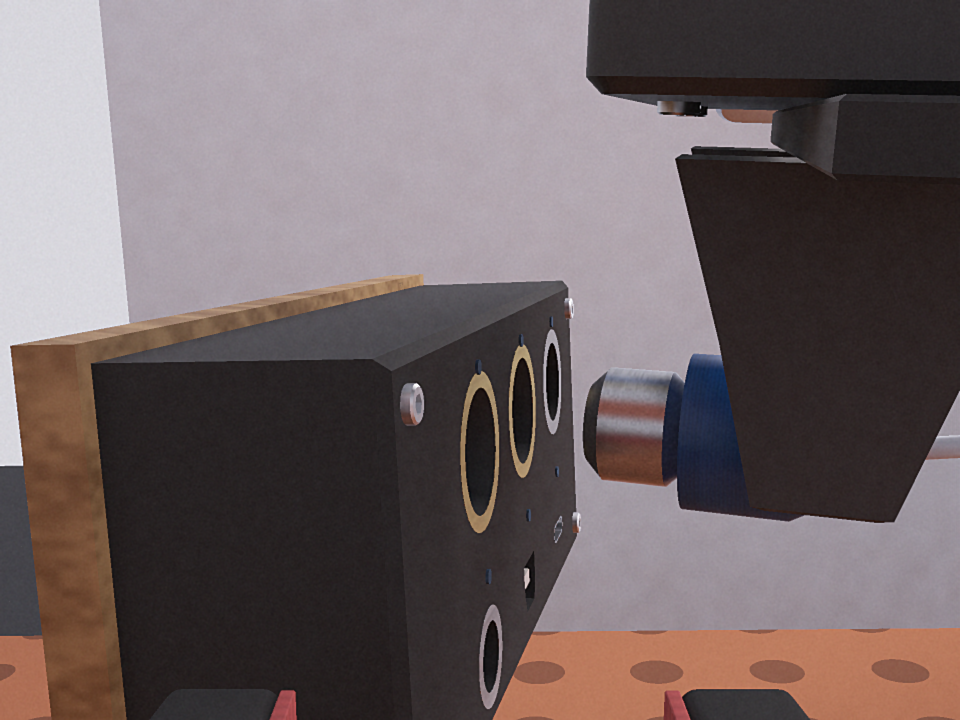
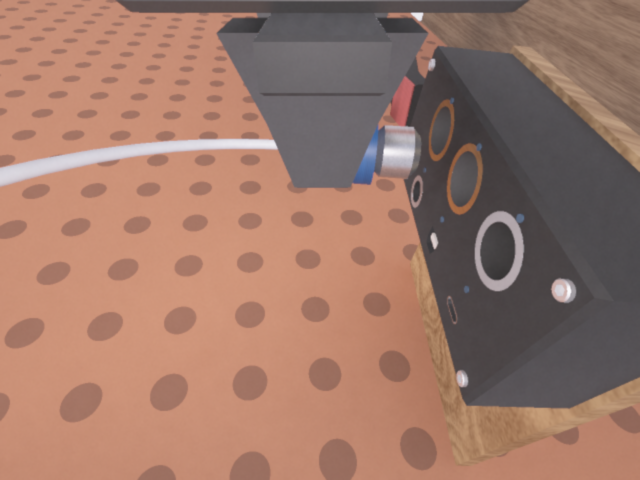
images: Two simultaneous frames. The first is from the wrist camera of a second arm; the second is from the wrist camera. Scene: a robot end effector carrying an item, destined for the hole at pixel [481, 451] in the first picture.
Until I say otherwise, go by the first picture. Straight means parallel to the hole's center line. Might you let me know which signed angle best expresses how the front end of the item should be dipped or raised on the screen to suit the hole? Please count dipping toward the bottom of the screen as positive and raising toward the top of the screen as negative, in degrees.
+5.3°

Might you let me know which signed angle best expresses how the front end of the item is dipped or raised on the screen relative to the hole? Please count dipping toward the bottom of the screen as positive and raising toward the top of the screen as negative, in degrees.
-5.3°

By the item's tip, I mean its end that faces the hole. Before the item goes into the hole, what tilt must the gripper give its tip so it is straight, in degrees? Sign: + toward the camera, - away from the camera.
+4.4°

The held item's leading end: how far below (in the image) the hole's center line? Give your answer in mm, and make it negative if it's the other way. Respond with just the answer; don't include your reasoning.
-4.1

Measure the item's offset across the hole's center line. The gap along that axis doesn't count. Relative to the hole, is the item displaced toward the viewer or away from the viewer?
Away from the viewer

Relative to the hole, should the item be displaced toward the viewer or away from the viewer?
Toward the viewer

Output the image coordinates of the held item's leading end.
(591, 422)

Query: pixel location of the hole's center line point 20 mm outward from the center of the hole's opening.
(632, 452)

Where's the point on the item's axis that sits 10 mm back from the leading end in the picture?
(660, 428)

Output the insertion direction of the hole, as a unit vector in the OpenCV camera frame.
[-0.97, 0.01, 0.24]

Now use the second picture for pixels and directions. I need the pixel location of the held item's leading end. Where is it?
(416, 154)

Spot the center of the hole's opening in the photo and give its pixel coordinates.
(440, 131)

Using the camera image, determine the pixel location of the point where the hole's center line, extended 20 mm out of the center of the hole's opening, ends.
(386, 126)

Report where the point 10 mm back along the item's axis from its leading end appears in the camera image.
(385, 151)

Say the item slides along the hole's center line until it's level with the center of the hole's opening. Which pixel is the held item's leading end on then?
(453, 157)

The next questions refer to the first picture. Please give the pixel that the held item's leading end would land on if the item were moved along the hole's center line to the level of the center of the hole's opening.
(508, 422)
